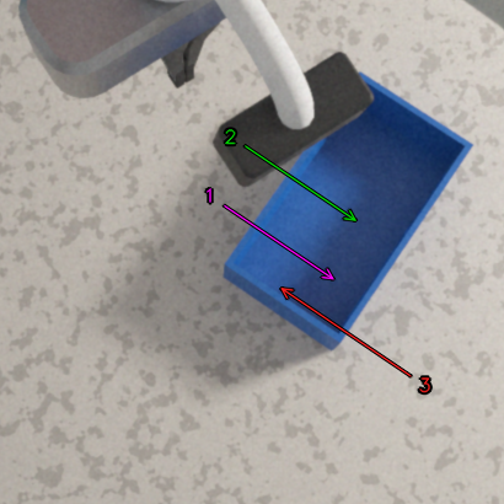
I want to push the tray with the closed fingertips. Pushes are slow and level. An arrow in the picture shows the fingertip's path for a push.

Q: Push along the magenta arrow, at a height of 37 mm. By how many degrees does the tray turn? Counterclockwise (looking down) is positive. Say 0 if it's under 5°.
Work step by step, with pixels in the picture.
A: The push goes from (224, 205) to (332, 278).
In the picture, it goes mostly right.
The center of mass is at (344, 214). Projected to the push's height, it's at (348, 207).
The push's line passes below the center of mass.
Pushing right, below the center of mass, turns it counterclockwise.
Answer: 35
